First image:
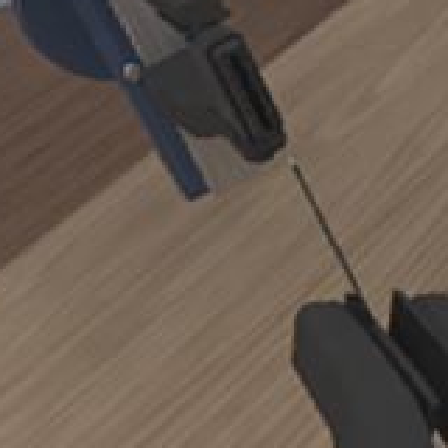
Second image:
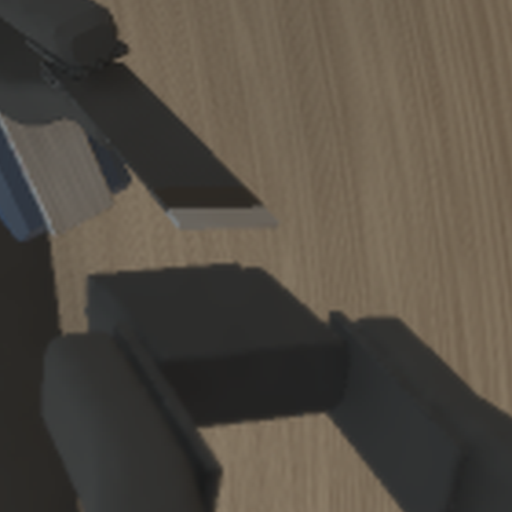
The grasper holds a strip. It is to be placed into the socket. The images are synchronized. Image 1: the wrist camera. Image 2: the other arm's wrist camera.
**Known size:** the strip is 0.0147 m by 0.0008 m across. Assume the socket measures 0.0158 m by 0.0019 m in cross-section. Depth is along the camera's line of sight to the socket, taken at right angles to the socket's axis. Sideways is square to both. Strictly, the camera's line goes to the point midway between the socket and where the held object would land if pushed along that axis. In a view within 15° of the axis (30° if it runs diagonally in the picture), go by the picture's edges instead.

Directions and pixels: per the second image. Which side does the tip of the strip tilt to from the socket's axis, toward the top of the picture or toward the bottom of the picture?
Down

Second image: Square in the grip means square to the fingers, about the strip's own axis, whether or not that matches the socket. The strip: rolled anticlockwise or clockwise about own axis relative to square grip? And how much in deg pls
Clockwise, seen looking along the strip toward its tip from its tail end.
28° anticlockwise

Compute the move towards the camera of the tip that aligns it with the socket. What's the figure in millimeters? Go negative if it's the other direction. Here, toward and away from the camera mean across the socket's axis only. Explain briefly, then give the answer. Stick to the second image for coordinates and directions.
The second image: tip at (230, 226), socket at (161, 287)
The first image: tip at (306, 192), socket at (252, 93)
Let g be the gap along the axis, d the offset away from the second image's camera, and s the offset downward in the second image
s ≈ -11.2 mm
In the second image it looks -0.7 mm out along the axis: 0.56 g - 0.83 d - 0.06 s = -0.7
In the first image it looks 17.7 mm out along the axis: 0.33 g + 0.92 d - 0.22 s = 17.7
Solving: g = 14.4 mm, d = 11.4 mm
So: +11.4

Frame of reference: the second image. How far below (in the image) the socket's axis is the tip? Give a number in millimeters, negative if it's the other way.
-11.2

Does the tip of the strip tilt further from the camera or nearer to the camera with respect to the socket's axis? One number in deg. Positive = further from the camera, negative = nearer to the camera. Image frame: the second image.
+6
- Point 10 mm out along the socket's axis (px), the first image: (268, 105)
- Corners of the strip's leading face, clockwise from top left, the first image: (287, 158), (291, 155), (325, 225), (321, 227)
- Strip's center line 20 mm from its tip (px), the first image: (330, 237)
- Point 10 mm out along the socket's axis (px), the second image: (129, 254)
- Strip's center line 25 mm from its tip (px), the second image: (155, 141)
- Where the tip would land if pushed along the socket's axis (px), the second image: (282, 270)
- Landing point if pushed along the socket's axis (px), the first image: (282, 169)
